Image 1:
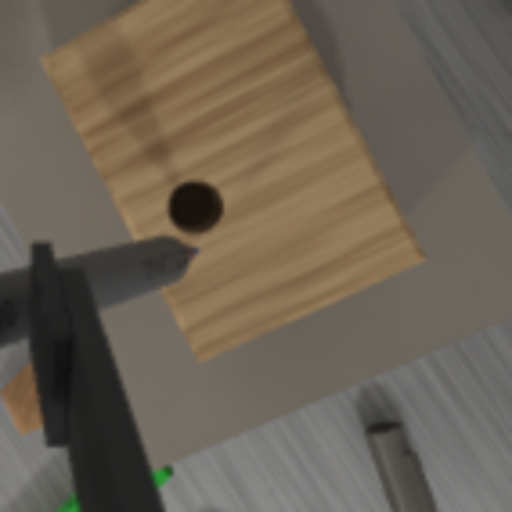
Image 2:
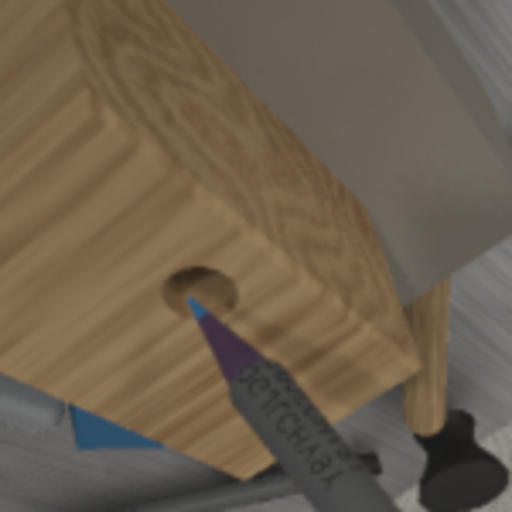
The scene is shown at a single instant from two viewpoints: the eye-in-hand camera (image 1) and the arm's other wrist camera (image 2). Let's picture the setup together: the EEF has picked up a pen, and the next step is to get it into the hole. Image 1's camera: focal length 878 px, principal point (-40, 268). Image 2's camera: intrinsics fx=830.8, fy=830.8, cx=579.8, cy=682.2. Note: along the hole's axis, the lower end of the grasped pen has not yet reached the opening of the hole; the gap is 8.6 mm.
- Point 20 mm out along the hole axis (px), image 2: (229, 398)
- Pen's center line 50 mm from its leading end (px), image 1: (95, 281)
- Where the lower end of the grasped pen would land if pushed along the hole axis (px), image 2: (178, 254)
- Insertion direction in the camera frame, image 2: [-0.33, -0.91, 0.24]
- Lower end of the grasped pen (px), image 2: (190, 300)
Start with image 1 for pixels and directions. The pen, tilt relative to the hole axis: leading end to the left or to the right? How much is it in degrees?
Right, 19°
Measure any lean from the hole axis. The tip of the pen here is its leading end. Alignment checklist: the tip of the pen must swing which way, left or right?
left
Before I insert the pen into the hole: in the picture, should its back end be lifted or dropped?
Lifted
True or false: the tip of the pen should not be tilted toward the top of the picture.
True
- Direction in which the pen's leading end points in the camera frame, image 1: [0.54, -0.11, 0.84]
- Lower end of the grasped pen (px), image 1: (197, 250)
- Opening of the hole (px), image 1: (195, 207)
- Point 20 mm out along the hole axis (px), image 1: (198, 209)
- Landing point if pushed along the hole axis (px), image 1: (196, 247)
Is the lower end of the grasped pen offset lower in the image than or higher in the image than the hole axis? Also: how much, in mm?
Lower, 8 mm
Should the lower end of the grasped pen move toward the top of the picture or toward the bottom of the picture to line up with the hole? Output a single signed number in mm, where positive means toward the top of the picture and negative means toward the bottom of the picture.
8
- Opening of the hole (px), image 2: (201, 294)
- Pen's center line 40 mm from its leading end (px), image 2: (341, 489)
